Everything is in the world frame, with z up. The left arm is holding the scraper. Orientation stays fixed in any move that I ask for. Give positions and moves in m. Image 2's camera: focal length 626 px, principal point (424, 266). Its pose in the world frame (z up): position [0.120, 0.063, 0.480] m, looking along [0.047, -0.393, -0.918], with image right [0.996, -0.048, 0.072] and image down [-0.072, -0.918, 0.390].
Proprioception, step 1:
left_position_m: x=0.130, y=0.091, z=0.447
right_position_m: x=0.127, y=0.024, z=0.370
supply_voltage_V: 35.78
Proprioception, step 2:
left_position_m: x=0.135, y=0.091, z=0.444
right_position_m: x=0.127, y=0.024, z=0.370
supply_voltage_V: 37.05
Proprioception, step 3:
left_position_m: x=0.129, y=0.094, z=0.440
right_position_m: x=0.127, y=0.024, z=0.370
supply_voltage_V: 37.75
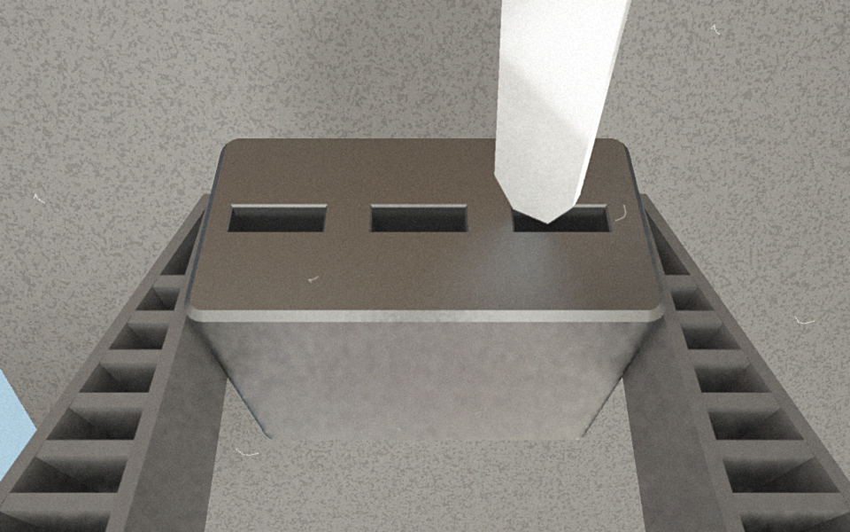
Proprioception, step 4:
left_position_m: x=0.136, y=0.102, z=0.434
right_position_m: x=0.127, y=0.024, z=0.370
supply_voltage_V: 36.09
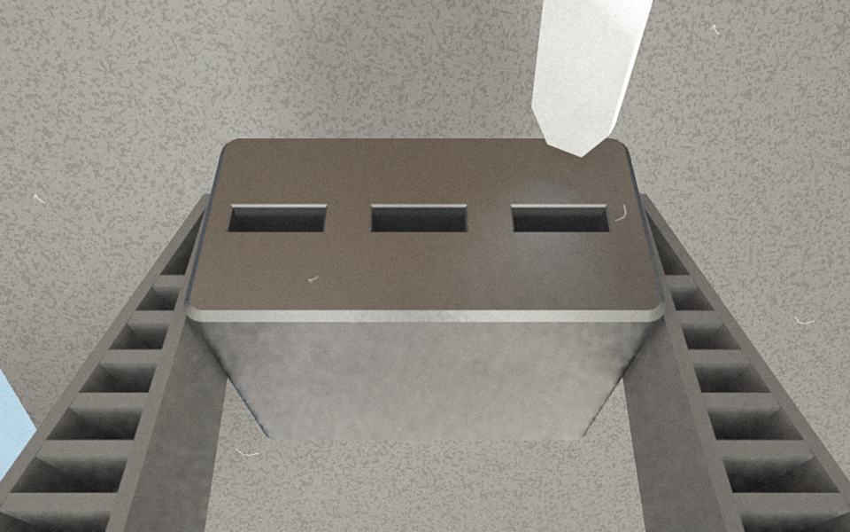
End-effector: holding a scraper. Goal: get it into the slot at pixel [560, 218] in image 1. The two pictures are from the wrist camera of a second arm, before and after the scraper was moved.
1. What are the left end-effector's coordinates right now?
x=0.136, y=0.102, z=0.434
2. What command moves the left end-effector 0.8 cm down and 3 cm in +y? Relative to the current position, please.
x=0.000, y=0.030, z=-0.008
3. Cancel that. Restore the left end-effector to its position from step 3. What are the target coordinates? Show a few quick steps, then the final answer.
Now at x=0.136, y=0.102, z=0.434
Move by x=-0.007, y=-0.008, z=0.006
x: 0.136 - 0.007 = 0.129
y: 0.102 - 0.008 = 0.094
z: 0.434 + 0.006 = 0.440
So: x=0.129, y=0.094, z=0.440
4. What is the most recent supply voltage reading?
36.09 V
